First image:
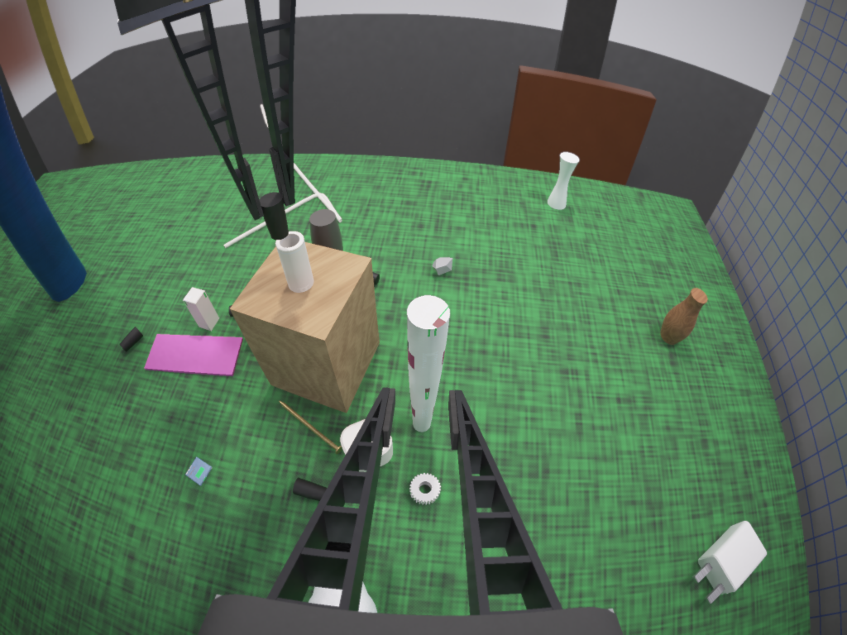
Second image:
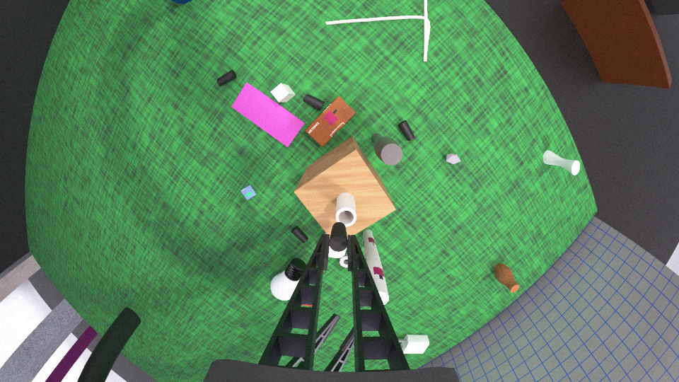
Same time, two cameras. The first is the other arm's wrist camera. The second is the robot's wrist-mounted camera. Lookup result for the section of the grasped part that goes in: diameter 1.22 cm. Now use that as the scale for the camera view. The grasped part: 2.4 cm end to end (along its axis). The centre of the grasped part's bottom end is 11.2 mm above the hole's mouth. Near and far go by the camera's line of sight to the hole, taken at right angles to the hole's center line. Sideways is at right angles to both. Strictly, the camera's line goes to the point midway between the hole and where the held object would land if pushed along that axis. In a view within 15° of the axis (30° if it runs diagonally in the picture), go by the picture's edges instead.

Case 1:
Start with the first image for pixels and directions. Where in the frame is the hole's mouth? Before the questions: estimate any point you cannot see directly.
[289, 240]
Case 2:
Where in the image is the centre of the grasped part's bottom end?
[279, 233]
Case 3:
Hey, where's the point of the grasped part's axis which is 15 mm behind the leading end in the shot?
[274, 213]
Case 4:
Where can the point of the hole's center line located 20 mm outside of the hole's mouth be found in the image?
[282, 214]
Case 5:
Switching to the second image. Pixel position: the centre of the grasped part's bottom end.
[338, 228]
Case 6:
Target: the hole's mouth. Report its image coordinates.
[346, 217]
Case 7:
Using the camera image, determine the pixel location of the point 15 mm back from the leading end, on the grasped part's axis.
[338, 237]
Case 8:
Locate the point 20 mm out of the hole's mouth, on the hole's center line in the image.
[346, 228]
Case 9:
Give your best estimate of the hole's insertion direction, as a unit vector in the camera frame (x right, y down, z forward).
[0.01, -0.33, 0.95]
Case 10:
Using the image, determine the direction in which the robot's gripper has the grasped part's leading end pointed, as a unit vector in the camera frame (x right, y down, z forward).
[0.01, -0.32, 0.95]
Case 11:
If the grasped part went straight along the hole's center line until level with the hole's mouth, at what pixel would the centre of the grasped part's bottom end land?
[339, 221]
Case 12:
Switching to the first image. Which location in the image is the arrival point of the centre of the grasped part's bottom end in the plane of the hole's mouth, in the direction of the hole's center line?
[283, 248]
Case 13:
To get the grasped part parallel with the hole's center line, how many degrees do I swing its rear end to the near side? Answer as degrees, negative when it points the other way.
0
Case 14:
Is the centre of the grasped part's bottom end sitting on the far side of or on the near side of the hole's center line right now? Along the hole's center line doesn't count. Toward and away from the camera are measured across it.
Near side
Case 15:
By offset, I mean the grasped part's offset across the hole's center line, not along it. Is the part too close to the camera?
Yes.
